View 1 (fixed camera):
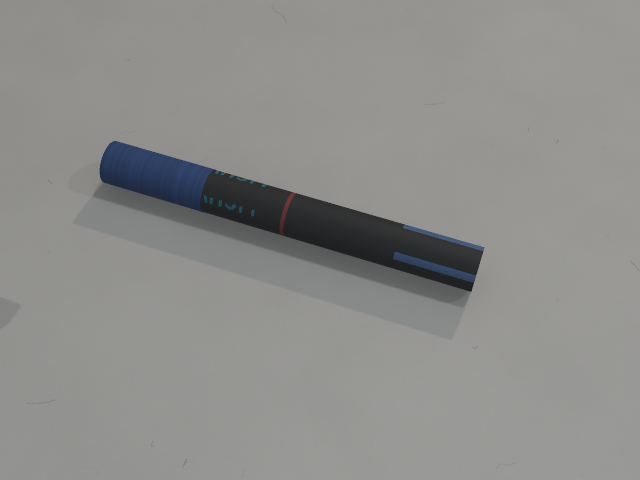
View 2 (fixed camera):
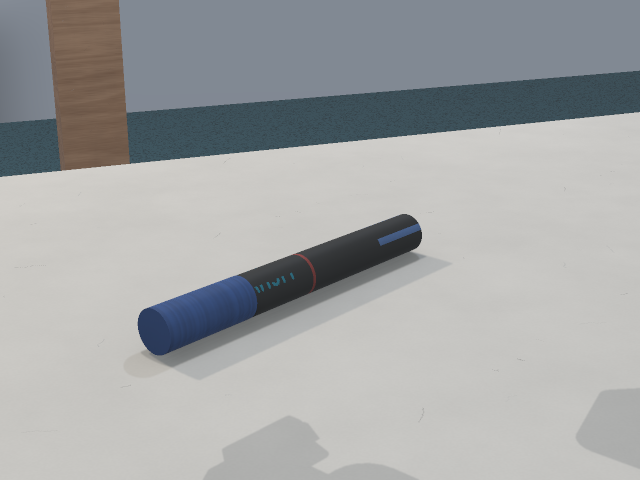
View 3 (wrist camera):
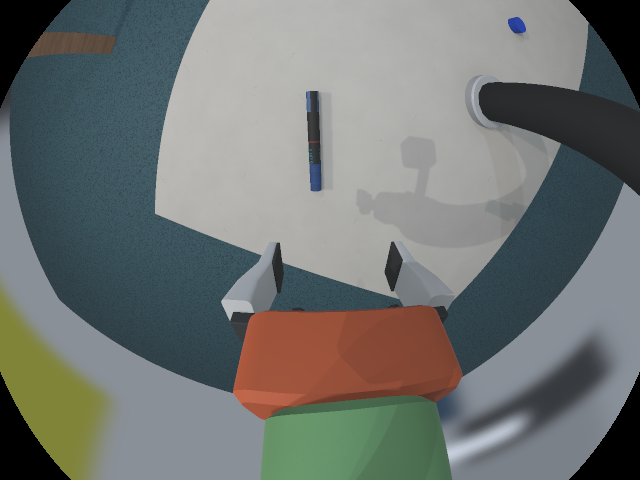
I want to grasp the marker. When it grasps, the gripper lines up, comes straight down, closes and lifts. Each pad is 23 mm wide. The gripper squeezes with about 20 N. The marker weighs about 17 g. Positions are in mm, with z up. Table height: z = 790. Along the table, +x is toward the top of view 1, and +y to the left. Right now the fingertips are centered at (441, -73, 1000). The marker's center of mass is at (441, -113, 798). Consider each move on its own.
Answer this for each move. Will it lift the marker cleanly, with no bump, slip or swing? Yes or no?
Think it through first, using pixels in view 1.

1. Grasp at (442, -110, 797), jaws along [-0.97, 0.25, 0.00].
Open fingertips: (252, 281) and (300, 149)
Their height above the table: 7 mm
Way in: clear.
The fingers overlap it by 9 mm from their tips.
Width at the pads: 17 mm
Once gripped, the pads press on it head-on.
Weight: about 17 g
Center of mass: (285, 213), 3 mm horizontally from the middle of where it's gripped
The pads can hold that.
Answer: Yes

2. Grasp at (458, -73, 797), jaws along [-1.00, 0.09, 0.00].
Open fingertips: (162, 245) and (193, 117)
Their height above the table: 7 mm
Way in: clear.
The fingers overlap it by 9 mm from their tips.
Width at the pads: 21 mm
Once gripped, the pads press on it head-on.
Weight: about 17 g
Center of mass: (285, 213), 42 mm horizontally from the middle of where it's gripped
The pads can hold that.
Answer: Yes

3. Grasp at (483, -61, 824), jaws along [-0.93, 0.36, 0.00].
Open fingertips: (99, 133) and (179, 22)
Their height above the table: 34 mm
Way in: clear.
Between the pads: nothing. They close 18 mm short of it.
Answer: No
